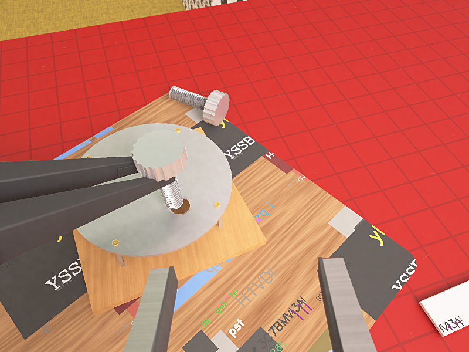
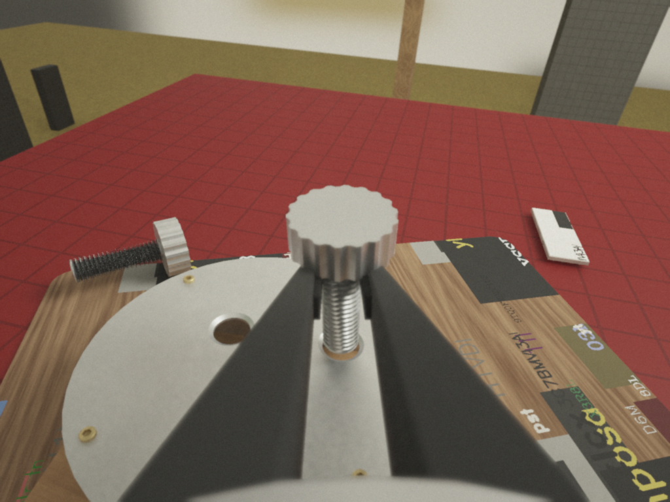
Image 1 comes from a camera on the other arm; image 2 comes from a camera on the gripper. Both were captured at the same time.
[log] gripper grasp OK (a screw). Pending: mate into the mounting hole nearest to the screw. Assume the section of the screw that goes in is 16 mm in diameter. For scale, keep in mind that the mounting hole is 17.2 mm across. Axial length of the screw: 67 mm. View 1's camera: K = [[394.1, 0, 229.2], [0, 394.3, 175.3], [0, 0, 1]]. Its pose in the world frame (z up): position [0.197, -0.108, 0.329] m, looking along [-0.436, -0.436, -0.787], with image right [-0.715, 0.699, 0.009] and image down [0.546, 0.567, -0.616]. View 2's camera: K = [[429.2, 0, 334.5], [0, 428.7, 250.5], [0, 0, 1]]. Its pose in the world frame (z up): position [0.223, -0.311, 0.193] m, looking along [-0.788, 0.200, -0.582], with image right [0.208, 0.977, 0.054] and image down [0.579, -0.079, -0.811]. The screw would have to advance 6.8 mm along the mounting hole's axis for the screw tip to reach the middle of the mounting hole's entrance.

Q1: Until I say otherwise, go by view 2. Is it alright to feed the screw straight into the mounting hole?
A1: No. Tilt the screw's upper end 3° right and 3° away from the camera, pivoting on its leading end. Move the screw 4.4 mm away from the camera. Then slide it straight in.
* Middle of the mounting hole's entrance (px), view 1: (179, 204)
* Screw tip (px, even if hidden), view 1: (174, 202)
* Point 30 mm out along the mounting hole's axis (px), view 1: (176, 184)
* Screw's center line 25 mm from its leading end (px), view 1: (168, 184)
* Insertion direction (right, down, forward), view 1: [-0.01, 0.62, 0.79]
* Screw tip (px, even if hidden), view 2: (340, 340)
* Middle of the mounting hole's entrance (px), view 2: (341, 343)
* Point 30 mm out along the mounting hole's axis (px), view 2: (345, 294)
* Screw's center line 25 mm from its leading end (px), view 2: (341, 300)
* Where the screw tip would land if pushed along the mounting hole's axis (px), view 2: (339, 350)
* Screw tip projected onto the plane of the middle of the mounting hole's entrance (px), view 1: (175, 206)
